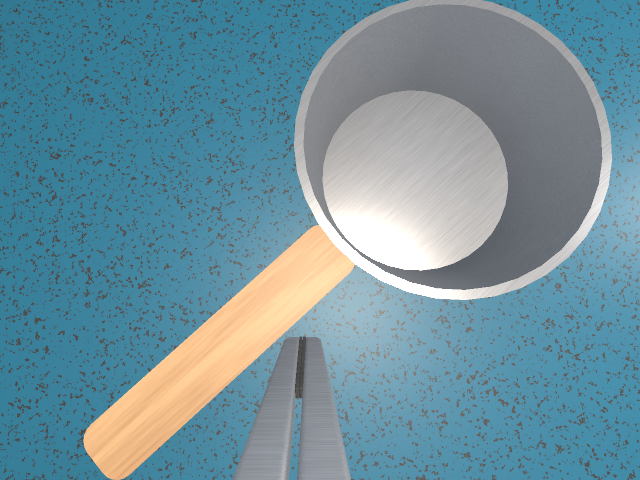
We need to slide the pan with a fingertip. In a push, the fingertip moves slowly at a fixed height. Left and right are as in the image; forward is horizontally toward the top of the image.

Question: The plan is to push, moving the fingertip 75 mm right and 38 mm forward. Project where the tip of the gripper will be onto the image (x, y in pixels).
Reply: [456, 260]

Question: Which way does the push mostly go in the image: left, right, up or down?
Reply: right

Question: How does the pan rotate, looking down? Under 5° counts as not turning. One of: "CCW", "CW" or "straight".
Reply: CCW

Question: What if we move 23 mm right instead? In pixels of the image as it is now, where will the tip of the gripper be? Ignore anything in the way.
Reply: [350, 340]
